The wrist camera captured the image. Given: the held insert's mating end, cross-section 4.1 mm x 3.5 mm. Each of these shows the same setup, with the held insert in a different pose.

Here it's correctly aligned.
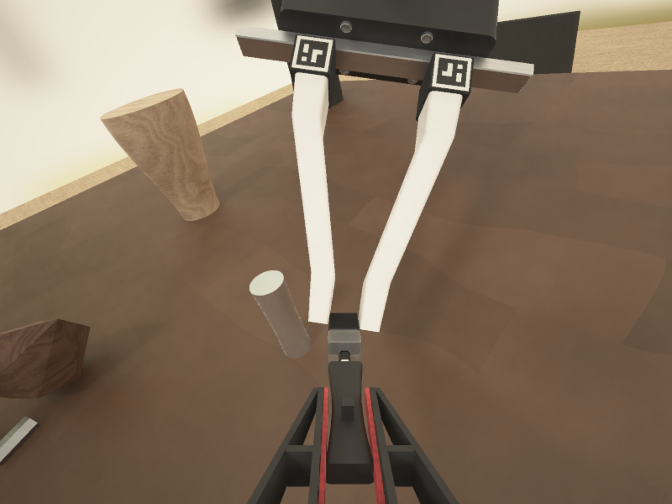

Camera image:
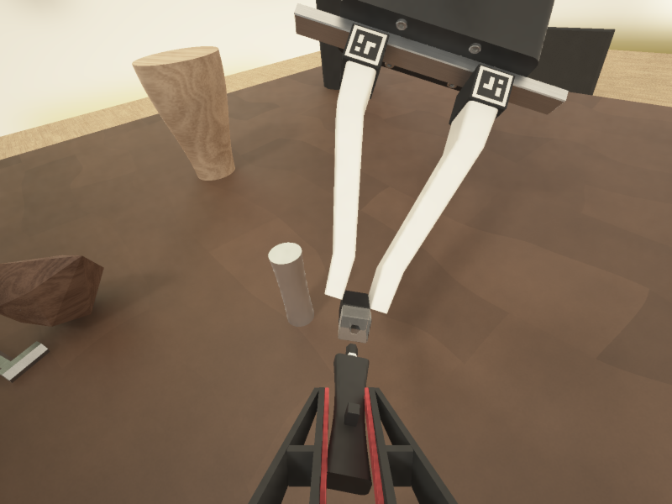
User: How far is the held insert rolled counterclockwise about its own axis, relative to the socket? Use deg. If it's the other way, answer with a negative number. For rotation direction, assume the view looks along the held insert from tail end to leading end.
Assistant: -2

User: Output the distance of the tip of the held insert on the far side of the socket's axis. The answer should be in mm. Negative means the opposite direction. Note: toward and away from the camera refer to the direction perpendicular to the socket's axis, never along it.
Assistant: -2.3

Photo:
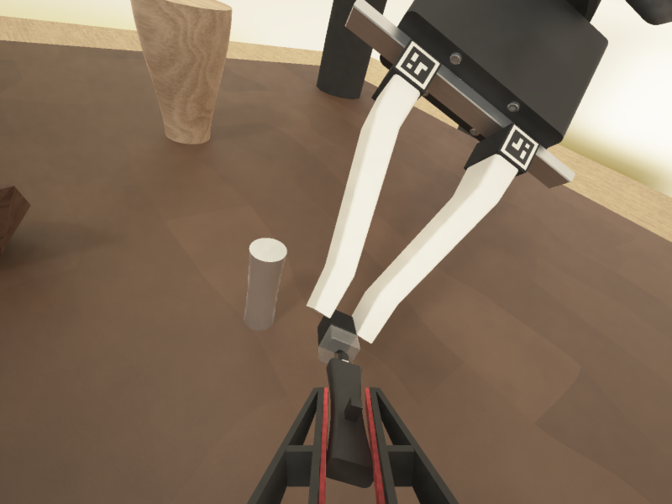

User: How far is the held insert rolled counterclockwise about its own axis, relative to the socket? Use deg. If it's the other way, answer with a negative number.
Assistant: 6

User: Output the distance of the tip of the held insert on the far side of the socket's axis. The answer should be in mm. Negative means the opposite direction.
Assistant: -0.8

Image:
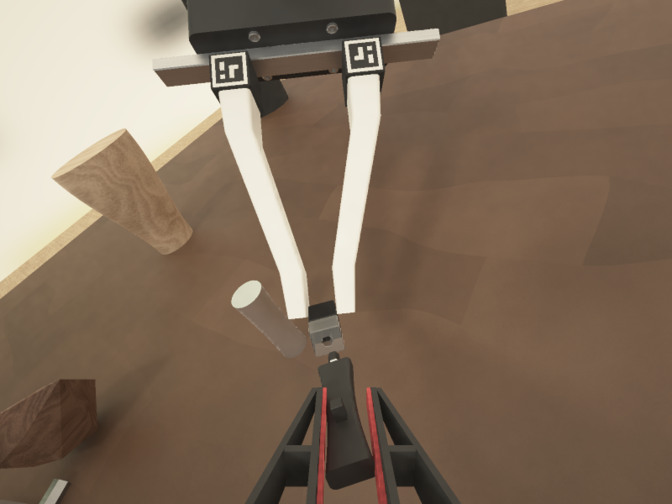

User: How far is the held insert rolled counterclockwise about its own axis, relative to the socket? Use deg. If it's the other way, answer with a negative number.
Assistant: 4

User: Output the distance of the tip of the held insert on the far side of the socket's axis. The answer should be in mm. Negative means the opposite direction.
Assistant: 0.3
